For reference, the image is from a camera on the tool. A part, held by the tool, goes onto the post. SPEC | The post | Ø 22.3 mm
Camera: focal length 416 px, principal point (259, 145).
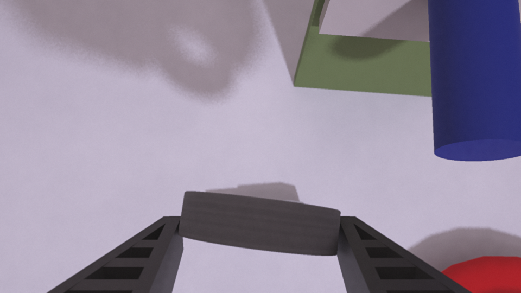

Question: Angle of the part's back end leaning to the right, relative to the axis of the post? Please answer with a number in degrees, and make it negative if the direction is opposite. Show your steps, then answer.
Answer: Leading end at (262, 201)
10 mm back along its center line: (257, 240)
If it were straight, that would be at (259, 240)
The difference has a component of 2.9 px to the left
At about 3.8 px/mm, that's 2.9 / 3.8 = 0.8 mm
Its back end leans asin(0.8 / 10) = 5° that way, so its leading end points to the right
=> -5

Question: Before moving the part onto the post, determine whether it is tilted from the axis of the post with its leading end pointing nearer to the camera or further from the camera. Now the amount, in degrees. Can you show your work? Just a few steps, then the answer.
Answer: If it were straight, the part would be seen about 83° from end-on
It's seen about 88° from end-on
Its back end leans 88 - 83 = 5° further from the camera, so its leading end points nearer to the camera
=> Nearer, 5°

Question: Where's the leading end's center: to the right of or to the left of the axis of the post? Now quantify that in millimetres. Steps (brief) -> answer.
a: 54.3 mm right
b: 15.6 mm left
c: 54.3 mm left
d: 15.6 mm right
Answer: Leading end at (262, 201), post at (481, 151)
Gap along the axis ≈ 15.6 mm
Pushed straight on, it lands at (266, 143)
Its miss has a component of 215.2 px to the left
Scale that way ≈ 3.96 px/mm
Offset = 215.2 / 3.96 = 54.3 mm
=> c

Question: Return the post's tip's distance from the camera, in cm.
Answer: 12.0 cm

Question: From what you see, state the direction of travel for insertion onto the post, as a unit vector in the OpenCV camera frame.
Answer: [0.07, -0.97, 0.25]

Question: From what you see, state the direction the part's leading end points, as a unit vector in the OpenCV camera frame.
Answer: [0.12, -0.98, 0.17]

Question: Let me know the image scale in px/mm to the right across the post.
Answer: 4.4
